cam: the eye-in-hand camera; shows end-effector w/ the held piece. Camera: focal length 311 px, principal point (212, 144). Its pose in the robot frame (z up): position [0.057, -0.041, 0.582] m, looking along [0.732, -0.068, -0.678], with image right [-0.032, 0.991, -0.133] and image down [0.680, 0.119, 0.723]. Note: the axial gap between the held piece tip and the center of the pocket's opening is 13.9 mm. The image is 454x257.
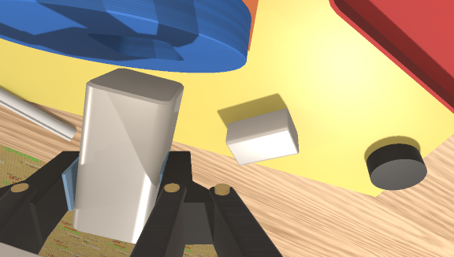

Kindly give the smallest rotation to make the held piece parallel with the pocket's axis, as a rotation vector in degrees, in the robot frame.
[-6, -16, 7]

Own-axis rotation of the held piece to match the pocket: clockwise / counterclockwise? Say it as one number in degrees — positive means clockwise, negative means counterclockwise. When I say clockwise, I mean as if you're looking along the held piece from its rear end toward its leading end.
-5

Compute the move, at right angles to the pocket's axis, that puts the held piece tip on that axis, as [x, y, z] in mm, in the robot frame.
[7.1, -4.8, -7.9]

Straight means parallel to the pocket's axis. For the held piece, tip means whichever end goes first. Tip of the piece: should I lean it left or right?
Left.

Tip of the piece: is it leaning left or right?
Right.

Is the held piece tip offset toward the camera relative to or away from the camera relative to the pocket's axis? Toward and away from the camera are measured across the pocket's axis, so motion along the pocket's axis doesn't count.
Toward

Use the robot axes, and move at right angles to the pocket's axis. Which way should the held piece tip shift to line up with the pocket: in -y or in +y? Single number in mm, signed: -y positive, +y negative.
+4.8

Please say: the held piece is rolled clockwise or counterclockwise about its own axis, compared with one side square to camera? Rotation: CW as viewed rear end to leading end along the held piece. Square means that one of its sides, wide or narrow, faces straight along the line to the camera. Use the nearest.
Counterclockwise

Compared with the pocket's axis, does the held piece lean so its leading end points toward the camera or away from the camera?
Toward

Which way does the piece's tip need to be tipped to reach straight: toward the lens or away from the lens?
Away from the lens, by 18°.

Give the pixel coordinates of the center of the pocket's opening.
(141, 49)

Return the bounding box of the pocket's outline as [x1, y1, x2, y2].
[82, 32, 185, 61]

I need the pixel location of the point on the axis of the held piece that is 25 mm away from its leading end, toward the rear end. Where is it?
(131, 144)

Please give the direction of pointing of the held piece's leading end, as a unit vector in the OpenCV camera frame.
[0.24, -0.90, -0.36]

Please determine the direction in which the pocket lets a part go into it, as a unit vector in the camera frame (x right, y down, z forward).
[0.11, -0.99, -0.09]

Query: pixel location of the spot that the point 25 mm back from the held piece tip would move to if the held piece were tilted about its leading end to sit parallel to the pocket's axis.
(135, 150)
